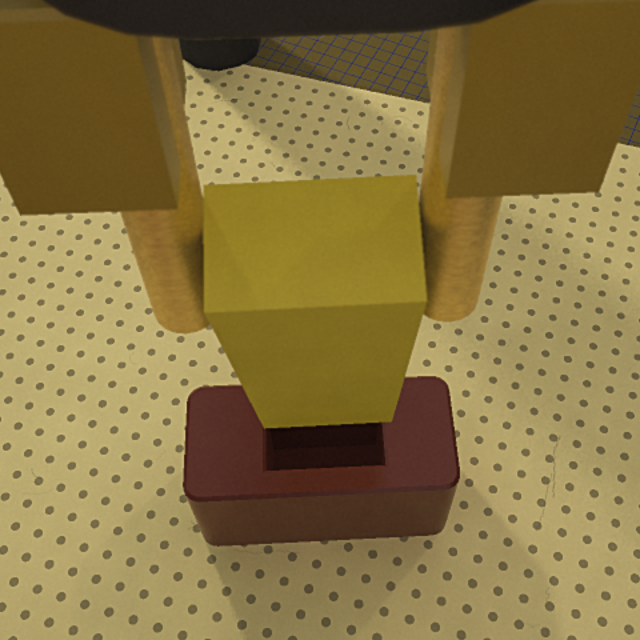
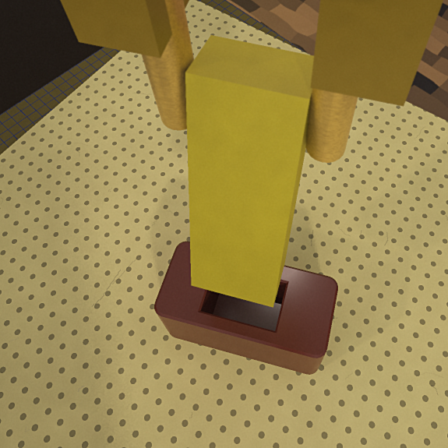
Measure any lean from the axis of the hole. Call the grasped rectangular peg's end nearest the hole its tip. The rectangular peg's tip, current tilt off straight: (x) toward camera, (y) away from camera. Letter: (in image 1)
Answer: y
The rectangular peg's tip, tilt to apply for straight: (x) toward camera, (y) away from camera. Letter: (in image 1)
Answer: x
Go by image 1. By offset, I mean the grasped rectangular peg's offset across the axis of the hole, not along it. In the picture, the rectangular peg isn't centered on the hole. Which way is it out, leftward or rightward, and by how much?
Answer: Rightward, 1 mm
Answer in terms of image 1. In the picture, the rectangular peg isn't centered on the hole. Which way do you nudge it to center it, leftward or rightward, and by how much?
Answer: Leftward, 1 mm
